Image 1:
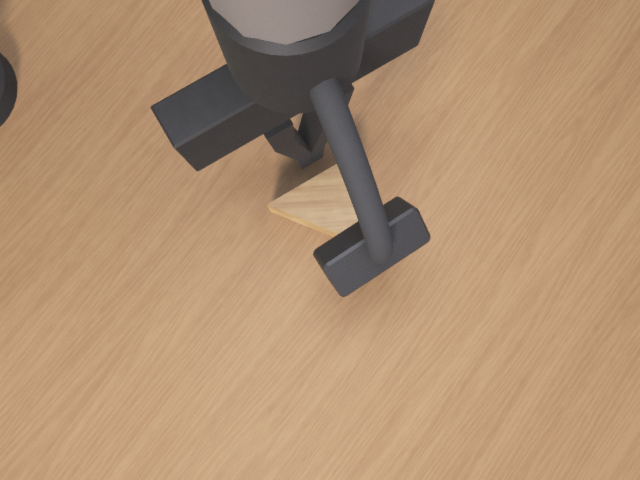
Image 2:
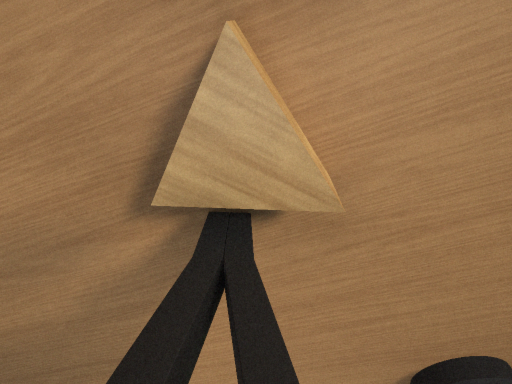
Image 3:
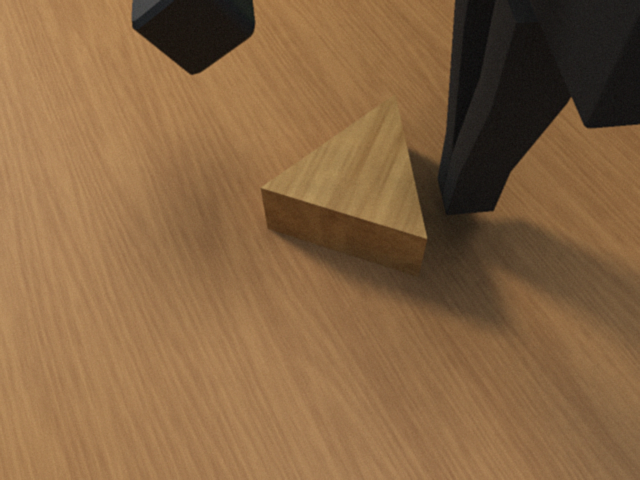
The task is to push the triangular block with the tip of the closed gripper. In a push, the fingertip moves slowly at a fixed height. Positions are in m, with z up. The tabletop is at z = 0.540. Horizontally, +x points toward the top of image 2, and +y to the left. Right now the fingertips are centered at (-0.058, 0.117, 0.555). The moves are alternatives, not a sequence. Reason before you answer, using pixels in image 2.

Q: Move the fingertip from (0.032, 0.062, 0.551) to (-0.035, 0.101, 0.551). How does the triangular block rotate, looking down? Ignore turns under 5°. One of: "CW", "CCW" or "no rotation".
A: Center of mass: (244, 145)
Path: (388, 6) to (262, 183)
Looking along the push, its line passes 0.017 m left of the center of mass.
Pushing on the left turns it clockwise.
Answer: CW

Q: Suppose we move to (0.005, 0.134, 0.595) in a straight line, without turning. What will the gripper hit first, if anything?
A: Path of the gripper's tip: (230, 228) to (128, 137)
Height above the table: 0.015 m to 0.055 m
After 0.018 m, a finger hits the triangular block at (215, 207).
Answer: The triangular block

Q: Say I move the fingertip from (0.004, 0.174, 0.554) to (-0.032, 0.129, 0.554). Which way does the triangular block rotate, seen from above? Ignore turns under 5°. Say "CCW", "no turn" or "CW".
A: Center of mass: (244, 145)
Path: (67, 98) to (200, 182)
Looking along the push, its line passes 0.027 m right of the center of mass.
Pushing on the right turns it counterclockwise.
Answer: CCW

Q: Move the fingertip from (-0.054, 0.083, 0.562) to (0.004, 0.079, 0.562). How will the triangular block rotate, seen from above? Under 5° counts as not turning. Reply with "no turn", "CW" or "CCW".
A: Center of mass: (244, 145)
Path: (300, 231) to (328, 104)
Looking along the push, its line passes 0.028 m right of the center of mass.
Pushing on the right turns it counterclockwise.
Answer: CCW
